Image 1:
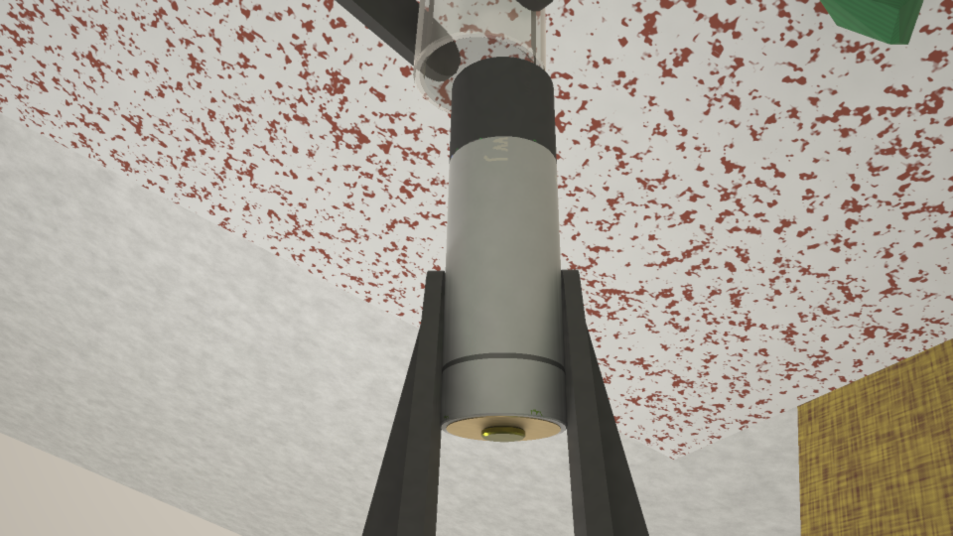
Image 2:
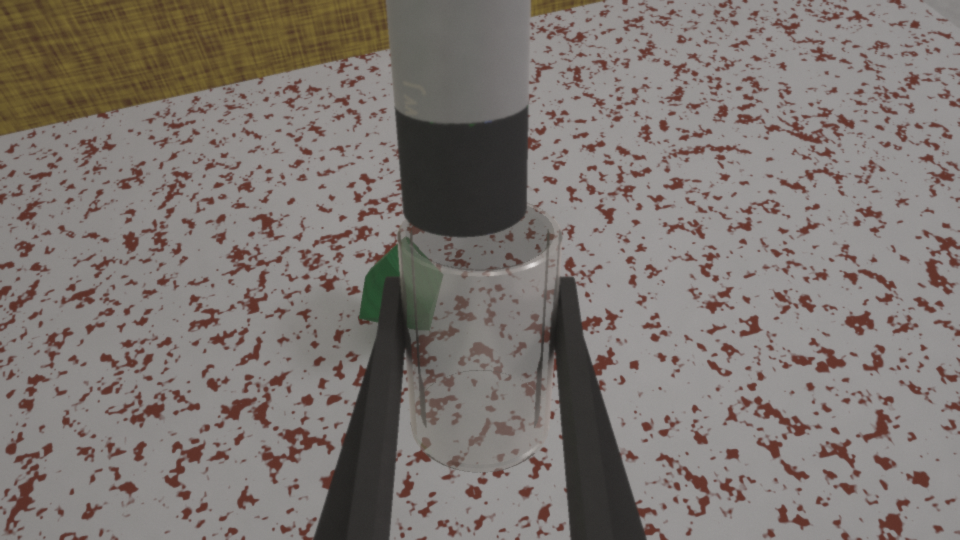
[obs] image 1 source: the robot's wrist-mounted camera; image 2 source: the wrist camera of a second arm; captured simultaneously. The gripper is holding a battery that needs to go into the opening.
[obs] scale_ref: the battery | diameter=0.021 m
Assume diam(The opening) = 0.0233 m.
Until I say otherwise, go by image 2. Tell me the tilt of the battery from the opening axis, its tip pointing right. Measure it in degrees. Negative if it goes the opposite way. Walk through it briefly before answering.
Tip at (465, 209)
30 mm back along its center line: (459, 27)
If it were straight, that would be at (462, 28)
The difference has a component of 3.3 px left
At about 6.74 px/mm, that's 3.3 / 6.74 = 0.5 mm
Its back end leans asin(0.5 / 30) = 1° that way, so its tip points right
Answer: 1
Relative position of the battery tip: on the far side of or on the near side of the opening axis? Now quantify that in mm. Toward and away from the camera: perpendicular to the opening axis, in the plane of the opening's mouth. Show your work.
Image 2: tip at (465, 209), opening at (479, 230)
Image 1: tip at (502, 90), opening at (479, 80)
Let g be the gap along the axis, d the offset away from image 2's camera, and s the offset to the right in image 2
s ≈ -2.5 mm
In image 2 it looks 3.5 mm out along the axis: 0.88 g + 0.48 d + 0.01 s = 3.5
In image 1 it looks 4.9 mm across the axis (right is positive): 0.77 d - 0.64 s = 4.9
Solving: g = 1.7 mm, d = 4.3 mm
Answer: Far side, 4.3 mm
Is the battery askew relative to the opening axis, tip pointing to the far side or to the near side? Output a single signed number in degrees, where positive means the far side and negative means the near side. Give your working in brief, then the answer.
If it were straight, the battery would be seen about 63° from end-on
It's seen about 64° from end-on
Its back end leans 64 - 63 = 1° to the far side, so its tip points to the near side
Answer: -1
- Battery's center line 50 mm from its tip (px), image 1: (503, 316)
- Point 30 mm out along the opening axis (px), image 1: (473, 206)
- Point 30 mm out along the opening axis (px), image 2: (479, 47)
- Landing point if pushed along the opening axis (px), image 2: (465, 218)
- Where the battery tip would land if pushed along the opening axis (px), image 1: (502, 83)
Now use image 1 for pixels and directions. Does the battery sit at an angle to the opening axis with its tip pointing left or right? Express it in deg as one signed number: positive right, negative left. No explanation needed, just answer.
-1
